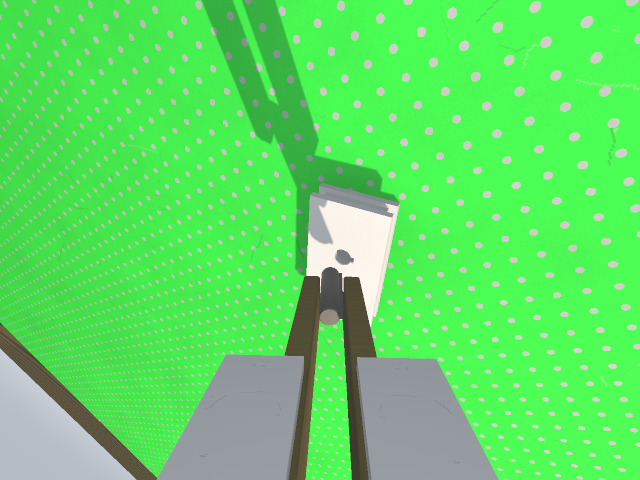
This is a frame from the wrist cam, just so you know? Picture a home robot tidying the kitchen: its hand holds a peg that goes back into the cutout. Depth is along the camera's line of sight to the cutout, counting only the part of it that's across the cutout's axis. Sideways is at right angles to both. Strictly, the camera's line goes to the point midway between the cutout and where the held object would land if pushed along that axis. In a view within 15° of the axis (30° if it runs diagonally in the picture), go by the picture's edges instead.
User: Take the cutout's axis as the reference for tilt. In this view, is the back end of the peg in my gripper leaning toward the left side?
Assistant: No
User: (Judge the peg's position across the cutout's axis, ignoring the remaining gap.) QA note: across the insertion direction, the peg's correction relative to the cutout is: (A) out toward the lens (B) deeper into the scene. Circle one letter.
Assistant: A
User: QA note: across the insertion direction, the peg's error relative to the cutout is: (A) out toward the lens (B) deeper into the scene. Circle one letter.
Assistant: B
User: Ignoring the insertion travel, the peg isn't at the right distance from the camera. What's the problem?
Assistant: It's too far from the camera.
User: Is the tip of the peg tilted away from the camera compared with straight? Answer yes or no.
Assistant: yes
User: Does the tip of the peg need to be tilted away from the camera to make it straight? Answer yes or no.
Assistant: no
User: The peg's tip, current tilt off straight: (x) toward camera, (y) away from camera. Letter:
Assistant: y
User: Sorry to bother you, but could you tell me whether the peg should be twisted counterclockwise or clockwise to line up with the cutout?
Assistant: Clockwise
